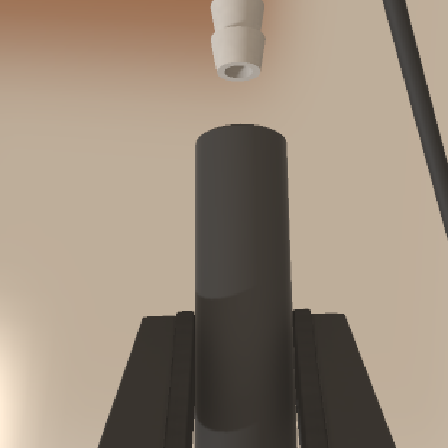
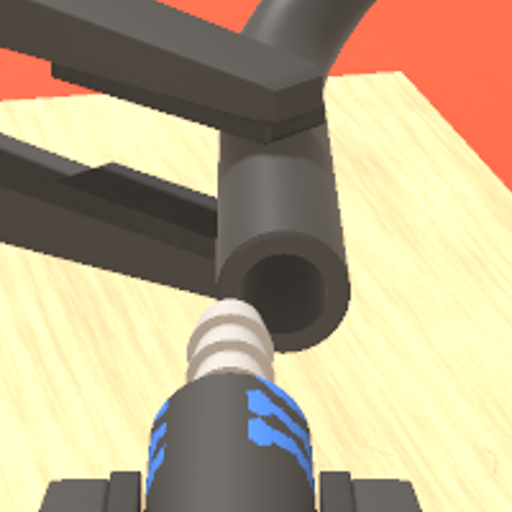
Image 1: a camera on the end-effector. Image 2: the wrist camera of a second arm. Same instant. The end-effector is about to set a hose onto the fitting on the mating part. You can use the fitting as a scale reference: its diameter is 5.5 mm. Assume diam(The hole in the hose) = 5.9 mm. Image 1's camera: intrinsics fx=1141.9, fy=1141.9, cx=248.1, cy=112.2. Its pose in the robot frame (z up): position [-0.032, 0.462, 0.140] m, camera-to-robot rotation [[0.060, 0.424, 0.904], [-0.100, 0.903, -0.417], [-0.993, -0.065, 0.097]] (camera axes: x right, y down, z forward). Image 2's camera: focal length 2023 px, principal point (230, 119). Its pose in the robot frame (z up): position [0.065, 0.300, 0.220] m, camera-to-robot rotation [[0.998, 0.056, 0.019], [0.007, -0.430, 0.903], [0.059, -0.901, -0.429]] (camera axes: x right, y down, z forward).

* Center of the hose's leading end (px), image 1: (241, 141)
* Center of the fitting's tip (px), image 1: (238, 71)
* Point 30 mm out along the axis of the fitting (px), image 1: (243, 377)
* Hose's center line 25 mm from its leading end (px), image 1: (245, 396)
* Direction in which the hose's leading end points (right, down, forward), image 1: [-0.02, -0.90, 0.43]
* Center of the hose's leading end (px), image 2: (283, 294)
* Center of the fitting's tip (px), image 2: (230, 329)
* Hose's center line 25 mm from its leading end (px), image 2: (275, 167)
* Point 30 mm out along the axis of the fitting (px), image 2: (230, 170)
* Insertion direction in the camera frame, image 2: [0.00, 0.32, -0.95]
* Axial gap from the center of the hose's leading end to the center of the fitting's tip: 6 mm
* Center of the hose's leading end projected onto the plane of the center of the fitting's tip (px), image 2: (285, 331)
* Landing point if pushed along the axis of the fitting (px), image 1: (240, 88)
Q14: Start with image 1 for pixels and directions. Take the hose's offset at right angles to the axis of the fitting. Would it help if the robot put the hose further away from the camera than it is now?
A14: No
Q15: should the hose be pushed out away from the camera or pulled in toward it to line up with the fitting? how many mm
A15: pulled in toward the camera, 4 mm
